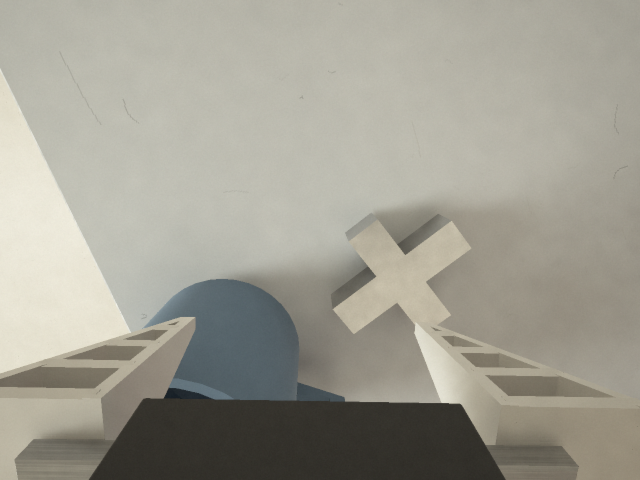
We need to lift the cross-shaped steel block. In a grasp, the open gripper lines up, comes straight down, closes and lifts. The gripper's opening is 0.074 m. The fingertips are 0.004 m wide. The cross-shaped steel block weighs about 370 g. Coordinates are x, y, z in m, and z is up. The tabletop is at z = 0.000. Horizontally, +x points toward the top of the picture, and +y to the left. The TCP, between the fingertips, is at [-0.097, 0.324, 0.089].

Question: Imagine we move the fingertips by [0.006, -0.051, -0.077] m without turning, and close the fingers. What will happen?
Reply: It's held firmly, and lifts cleanly.

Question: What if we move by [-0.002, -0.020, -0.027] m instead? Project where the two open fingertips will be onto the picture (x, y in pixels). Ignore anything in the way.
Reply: [263, 297] and [445, 301]

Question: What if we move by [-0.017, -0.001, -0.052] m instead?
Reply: [231, 309] and [387, 313]
